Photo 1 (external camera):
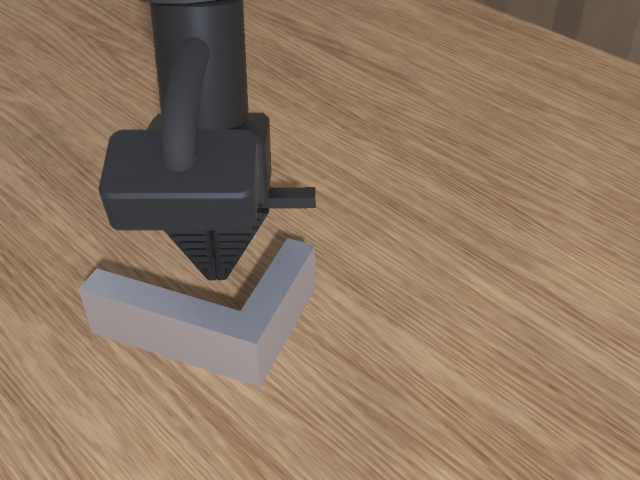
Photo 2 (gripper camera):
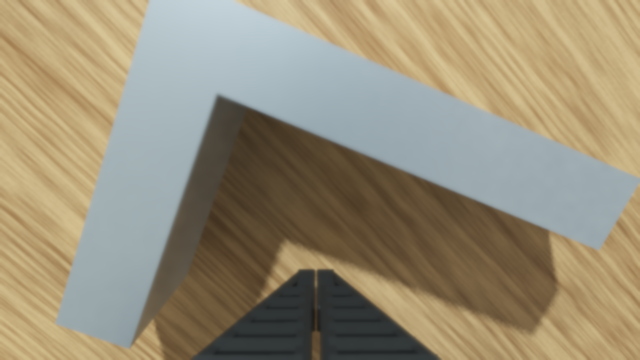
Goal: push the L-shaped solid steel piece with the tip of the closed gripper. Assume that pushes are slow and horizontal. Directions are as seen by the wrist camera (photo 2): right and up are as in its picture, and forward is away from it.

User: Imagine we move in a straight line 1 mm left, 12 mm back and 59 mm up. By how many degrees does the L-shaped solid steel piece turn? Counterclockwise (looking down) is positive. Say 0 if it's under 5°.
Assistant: 19

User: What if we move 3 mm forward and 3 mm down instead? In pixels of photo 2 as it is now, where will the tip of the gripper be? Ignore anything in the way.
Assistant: [316, 287]
